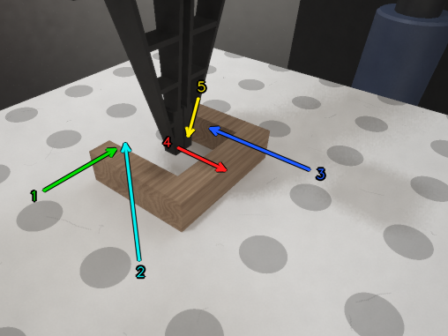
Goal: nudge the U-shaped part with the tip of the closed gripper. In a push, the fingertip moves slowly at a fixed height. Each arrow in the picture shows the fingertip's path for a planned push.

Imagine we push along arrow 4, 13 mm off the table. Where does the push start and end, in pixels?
From (178, 147) to (224, 169)

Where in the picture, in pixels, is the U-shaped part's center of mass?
(193, 159)

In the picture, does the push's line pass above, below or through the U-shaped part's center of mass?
Through it

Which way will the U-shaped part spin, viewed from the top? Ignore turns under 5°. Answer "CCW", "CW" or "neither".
neither
